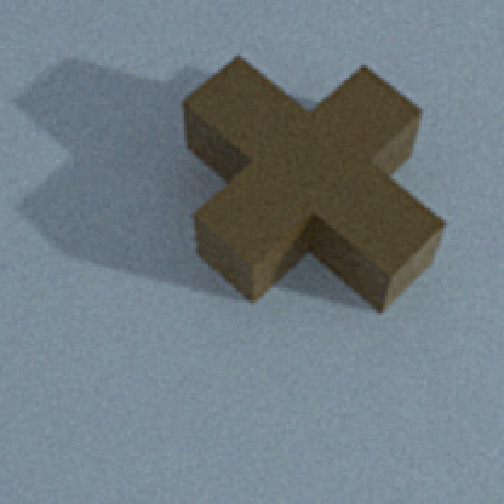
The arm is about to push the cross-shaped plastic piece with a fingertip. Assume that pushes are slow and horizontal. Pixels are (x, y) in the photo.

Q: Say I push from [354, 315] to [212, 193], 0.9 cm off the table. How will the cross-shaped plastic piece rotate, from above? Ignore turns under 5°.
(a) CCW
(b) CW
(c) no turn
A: b
